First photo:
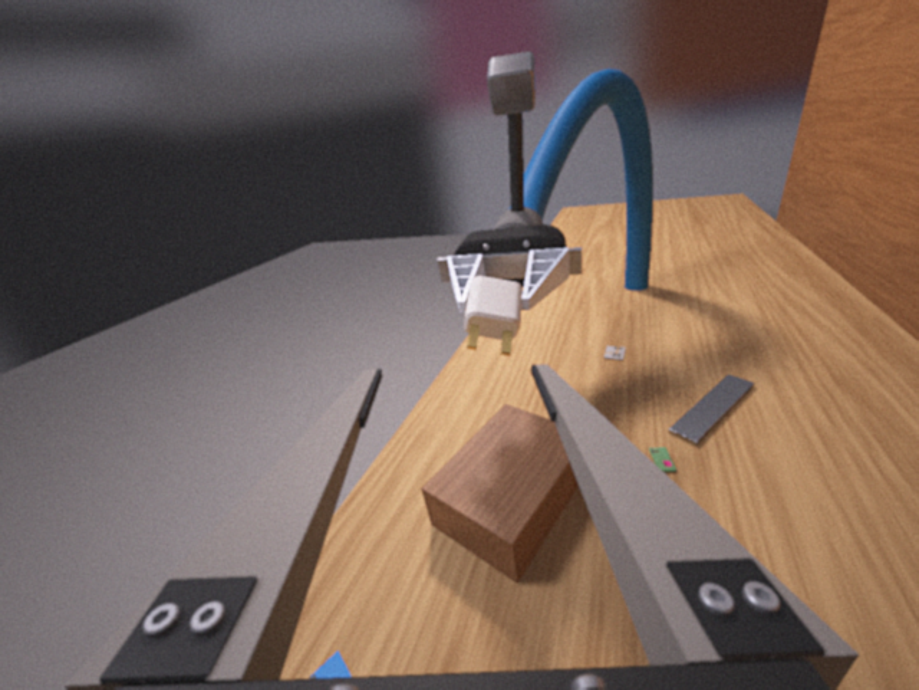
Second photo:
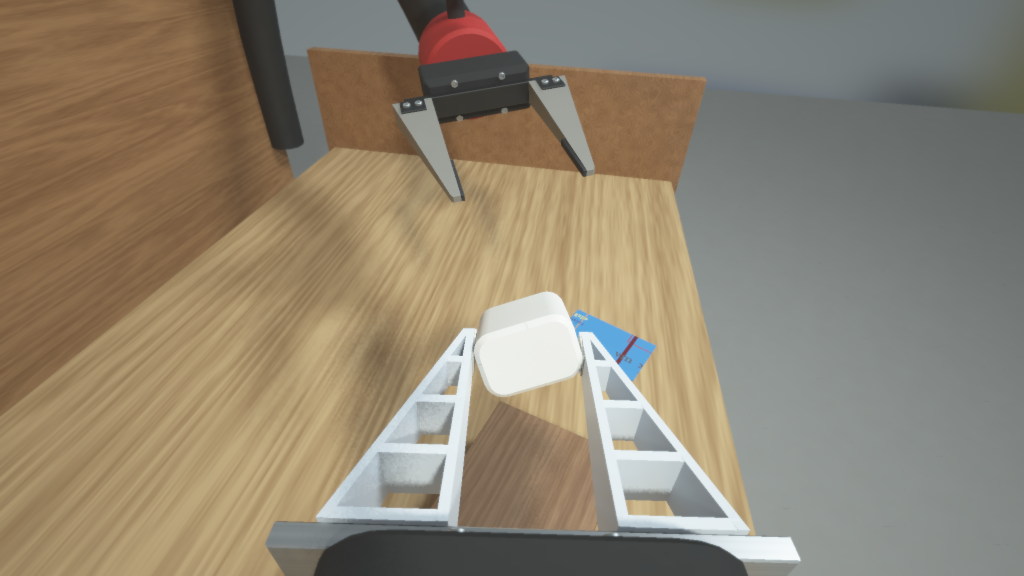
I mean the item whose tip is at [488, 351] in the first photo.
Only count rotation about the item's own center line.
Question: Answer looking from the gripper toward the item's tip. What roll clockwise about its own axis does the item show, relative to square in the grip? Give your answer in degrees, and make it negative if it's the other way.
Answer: -19
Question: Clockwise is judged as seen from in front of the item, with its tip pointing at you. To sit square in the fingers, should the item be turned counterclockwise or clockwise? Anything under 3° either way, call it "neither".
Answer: counterclockwise
